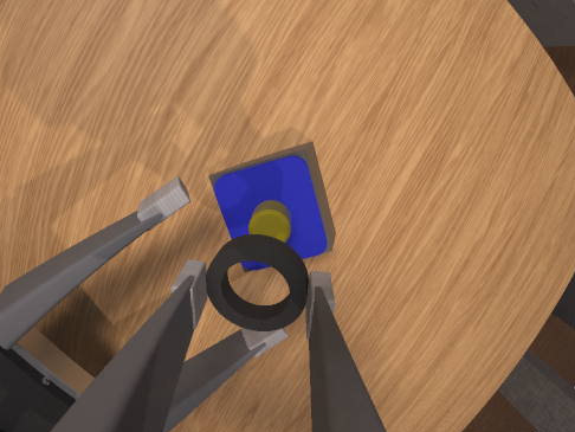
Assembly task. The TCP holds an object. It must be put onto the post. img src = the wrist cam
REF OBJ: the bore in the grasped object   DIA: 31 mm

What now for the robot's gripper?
Swing the object's tail end 6° right and 3° toward the camera, pivoting on its leading end. Move the object 9.5 mm toward the camera. Then guide it straight on.
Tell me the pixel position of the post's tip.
[269, 230]
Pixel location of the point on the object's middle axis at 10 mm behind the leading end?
[255, 290]
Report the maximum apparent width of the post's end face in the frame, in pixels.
35
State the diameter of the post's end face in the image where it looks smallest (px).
32
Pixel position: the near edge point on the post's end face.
[272, 214]
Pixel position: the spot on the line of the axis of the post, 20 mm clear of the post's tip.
[266, 246]
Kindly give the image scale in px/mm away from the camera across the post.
1.7
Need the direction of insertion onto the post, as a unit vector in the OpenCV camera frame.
[-0.04, -0.45, 0.89]
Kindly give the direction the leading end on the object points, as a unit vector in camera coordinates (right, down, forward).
[0.07, -0.47, 0.88]
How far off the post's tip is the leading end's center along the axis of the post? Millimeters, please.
35.3 mm
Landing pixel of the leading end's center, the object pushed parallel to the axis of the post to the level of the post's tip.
[265, 246]
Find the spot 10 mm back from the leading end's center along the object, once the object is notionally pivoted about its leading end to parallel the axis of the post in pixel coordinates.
[257, 290]
